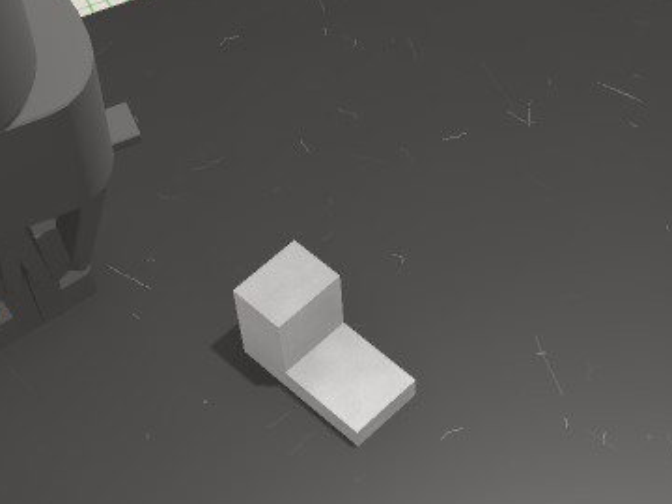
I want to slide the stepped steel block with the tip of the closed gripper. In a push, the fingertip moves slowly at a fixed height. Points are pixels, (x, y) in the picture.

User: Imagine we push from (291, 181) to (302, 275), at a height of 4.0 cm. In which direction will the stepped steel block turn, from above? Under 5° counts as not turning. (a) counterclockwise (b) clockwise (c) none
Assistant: c
